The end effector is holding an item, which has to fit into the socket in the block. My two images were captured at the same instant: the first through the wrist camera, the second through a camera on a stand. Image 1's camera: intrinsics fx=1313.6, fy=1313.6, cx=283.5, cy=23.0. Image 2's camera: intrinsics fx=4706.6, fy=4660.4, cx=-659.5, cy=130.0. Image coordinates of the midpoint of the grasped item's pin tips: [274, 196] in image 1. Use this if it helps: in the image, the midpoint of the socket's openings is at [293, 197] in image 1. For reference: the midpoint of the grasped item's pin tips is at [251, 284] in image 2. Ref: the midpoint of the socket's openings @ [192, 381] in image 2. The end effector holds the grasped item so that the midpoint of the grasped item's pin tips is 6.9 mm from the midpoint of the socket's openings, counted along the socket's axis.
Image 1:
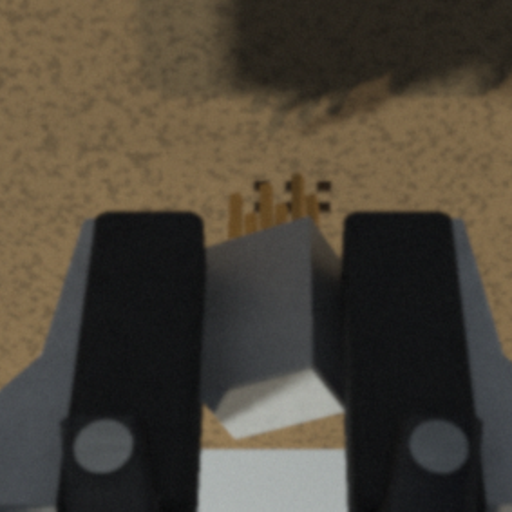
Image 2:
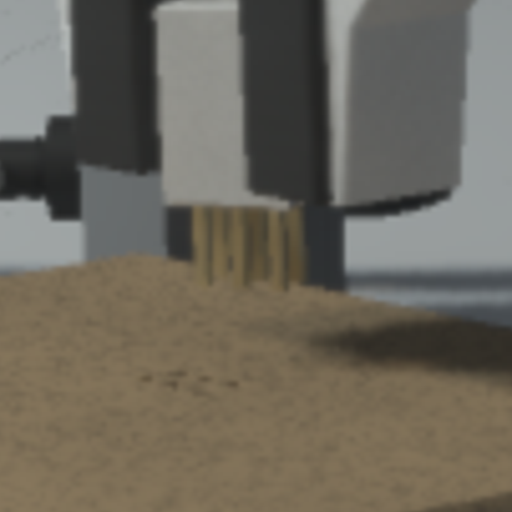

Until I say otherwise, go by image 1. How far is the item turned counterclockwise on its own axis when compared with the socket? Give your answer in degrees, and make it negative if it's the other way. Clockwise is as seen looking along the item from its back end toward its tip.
25

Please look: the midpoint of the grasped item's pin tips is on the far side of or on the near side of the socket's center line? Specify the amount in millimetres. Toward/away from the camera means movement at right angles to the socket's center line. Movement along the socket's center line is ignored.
near side, 8 mm

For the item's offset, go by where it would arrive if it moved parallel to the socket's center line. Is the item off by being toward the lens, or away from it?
Toward the lens, 8 mm.

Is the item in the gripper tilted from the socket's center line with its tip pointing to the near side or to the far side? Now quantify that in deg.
0°

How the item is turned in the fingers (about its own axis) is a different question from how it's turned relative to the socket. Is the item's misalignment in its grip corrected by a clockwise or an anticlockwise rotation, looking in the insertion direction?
Clockwise

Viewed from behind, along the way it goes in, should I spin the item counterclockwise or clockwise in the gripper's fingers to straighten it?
clockwise

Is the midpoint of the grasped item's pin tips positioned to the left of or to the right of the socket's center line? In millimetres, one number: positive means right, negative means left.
-2
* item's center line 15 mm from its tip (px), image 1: [273, 317]
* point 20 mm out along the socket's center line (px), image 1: [294, 349]
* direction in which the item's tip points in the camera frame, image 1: [0.00, -0.67, 0.75]
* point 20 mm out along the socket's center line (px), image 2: [182, 148]
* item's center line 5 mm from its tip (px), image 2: [248, 226]
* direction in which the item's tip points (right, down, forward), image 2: [0.07, 0.99, 0.15]
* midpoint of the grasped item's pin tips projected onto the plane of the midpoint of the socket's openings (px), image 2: [254, 363]
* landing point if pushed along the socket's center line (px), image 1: [274, 147]

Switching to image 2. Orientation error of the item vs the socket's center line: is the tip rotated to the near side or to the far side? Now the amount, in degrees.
0°
